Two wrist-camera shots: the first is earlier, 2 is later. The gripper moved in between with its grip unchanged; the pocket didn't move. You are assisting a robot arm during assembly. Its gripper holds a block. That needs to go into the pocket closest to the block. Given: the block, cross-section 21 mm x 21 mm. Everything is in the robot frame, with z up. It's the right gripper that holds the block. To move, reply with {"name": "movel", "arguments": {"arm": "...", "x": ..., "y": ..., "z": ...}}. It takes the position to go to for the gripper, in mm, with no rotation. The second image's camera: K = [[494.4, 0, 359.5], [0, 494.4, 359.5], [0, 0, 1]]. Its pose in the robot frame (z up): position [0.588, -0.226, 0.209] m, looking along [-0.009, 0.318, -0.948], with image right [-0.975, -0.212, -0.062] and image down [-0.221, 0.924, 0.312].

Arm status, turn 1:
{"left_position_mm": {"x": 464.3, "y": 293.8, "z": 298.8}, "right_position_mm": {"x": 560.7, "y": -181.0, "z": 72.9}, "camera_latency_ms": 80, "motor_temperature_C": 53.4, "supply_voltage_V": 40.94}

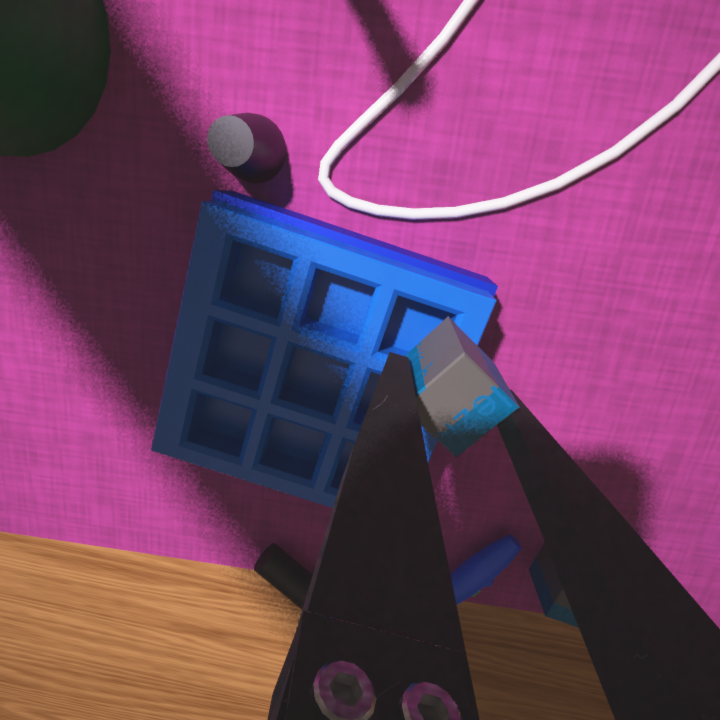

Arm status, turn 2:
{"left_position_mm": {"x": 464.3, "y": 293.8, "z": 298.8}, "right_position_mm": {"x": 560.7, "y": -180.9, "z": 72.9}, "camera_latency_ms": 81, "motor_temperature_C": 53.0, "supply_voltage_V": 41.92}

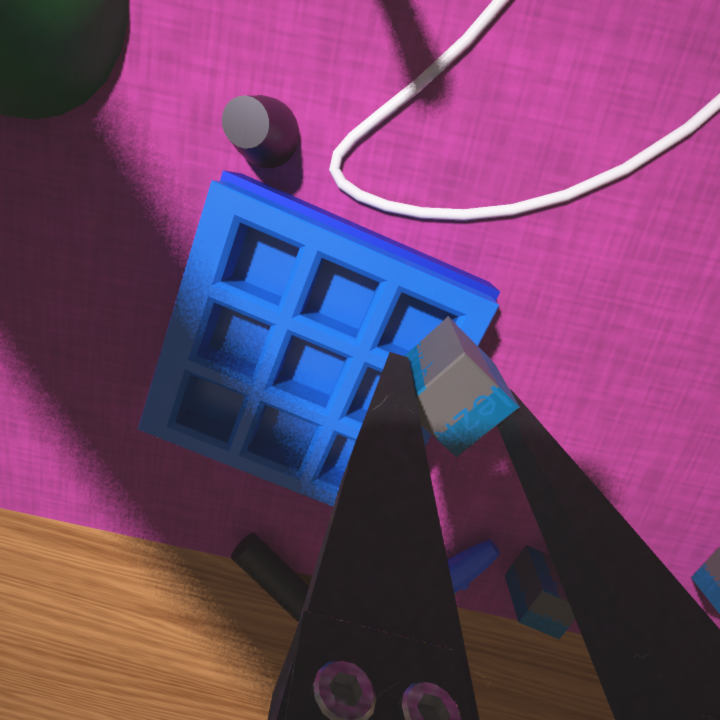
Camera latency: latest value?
81 ms
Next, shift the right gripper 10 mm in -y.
{"name": "movel", "arguments": {"arm": "right", "x": 560.7, "y": -190.9, "z": 72.9}}
